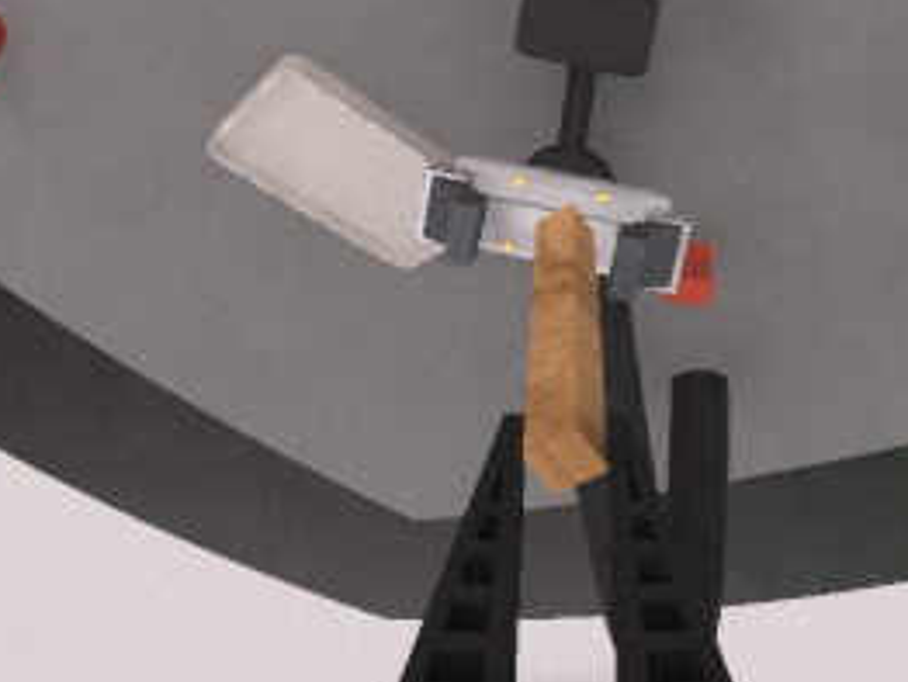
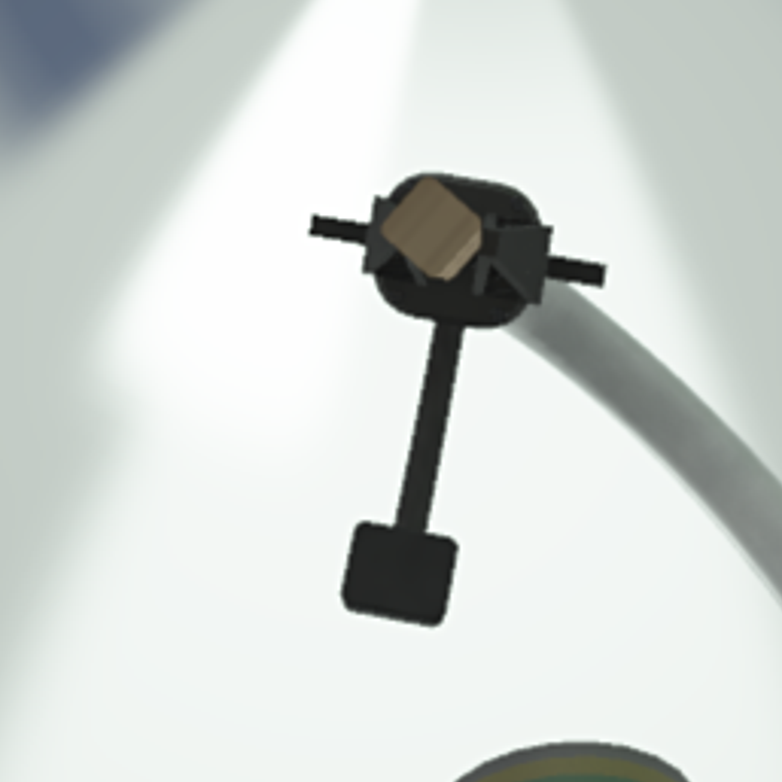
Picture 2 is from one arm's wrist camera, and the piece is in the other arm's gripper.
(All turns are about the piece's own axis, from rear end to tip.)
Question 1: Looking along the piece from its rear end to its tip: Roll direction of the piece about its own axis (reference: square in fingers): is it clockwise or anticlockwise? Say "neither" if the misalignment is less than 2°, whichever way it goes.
anticlockwise
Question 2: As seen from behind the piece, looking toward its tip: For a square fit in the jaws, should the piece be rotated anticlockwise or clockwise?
clockwise
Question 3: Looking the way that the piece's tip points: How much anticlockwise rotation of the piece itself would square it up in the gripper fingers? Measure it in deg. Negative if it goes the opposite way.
-32
